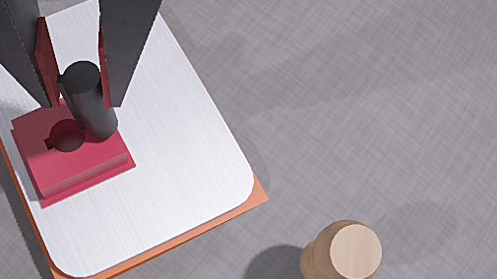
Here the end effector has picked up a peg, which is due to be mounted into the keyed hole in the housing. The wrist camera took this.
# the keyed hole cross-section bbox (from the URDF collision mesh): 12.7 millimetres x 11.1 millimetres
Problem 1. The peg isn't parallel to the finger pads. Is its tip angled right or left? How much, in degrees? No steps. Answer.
right, 8 deg
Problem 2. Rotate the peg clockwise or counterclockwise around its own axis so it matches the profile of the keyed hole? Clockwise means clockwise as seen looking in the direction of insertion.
counterclockwise
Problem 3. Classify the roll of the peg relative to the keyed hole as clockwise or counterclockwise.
clockwise
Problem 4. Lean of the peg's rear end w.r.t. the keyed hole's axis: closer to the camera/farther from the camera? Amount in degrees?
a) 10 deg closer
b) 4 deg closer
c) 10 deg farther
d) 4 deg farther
d
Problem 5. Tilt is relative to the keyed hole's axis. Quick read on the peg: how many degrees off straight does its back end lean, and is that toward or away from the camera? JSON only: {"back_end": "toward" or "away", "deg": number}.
{"back_end": "away", "deg": 4}
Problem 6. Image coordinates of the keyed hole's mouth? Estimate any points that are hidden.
(67, 135)
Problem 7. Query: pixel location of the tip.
(101, 124)
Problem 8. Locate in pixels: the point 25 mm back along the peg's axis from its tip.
(83, 81)
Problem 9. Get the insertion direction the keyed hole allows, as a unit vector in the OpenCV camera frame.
[0.00, 0.29, 0.96]
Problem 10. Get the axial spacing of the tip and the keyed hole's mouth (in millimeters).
3 mm
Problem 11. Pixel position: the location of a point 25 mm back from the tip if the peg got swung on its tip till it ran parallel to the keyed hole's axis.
(96, 84)
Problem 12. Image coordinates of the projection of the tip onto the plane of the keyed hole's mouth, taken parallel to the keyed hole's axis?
(102, 128)
